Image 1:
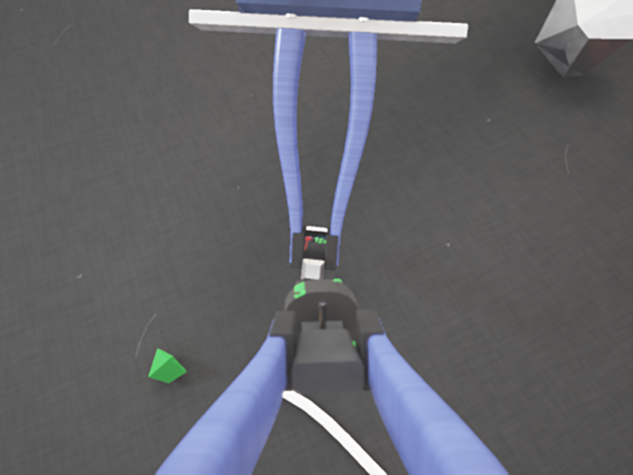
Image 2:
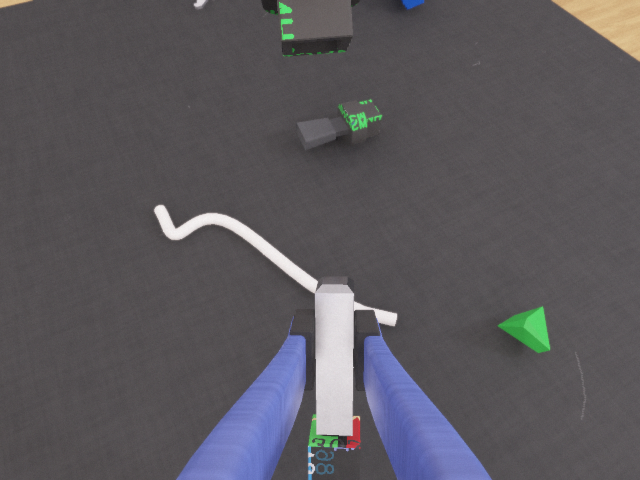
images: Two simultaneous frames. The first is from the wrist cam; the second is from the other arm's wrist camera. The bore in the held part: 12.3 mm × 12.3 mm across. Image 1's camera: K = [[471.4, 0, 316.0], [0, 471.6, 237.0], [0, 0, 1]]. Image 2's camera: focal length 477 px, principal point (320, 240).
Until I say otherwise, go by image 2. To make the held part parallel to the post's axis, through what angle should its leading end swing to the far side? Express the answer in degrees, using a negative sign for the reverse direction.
+5
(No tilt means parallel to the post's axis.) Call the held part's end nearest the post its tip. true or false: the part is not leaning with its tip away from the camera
true
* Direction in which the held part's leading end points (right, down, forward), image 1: [-0.04, -0.26, 0.97]
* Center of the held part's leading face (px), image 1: (319, 301)
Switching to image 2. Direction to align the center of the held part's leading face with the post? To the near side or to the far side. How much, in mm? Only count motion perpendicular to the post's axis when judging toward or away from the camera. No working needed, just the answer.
Far side, 5.3 mm
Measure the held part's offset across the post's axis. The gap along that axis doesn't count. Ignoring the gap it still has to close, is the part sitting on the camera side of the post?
Yes
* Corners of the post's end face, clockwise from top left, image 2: (323, 276), (347, 276), (347, 284), (322, 284)
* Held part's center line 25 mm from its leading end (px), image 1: (322, 331)
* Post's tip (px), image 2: (335, 280)
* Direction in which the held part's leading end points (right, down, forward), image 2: [0.08, 0.98, 0.17]
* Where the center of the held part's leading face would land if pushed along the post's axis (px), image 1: (322, 262)
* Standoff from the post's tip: 65.5 mm
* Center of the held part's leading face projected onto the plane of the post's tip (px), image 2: (318, 286)
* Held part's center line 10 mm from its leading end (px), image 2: (312, 6)
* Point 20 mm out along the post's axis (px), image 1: (310, 282)
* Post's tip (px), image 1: (312, 271)
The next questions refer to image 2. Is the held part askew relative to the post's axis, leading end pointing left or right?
Right
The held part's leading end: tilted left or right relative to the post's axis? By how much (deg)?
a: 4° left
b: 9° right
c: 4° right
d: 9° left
c
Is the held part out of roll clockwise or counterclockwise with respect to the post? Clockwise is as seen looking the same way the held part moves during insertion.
Counterclockwise
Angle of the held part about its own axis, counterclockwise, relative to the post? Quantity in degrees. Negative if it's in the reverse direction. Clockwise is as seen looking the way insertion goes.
+7
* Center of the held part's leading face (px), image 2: (316, 47)
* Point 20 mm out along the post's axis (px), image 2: (335, 215)
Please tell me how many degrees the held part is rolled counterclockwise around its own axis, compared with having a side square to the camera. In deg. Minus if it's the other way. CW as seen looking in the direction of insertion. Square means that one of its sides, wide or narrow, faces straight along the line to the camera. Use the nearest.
+3
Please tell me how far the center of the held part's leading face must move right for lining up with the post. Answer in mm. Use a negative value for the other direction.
+5.0
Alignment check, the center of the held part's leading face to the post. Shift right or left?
Right
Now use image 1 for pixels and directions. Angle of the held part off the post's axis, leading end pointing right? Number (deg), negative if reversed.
-4
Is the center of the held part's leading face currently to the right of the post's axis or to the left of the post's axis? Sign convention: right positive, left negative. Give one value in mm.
+5.2
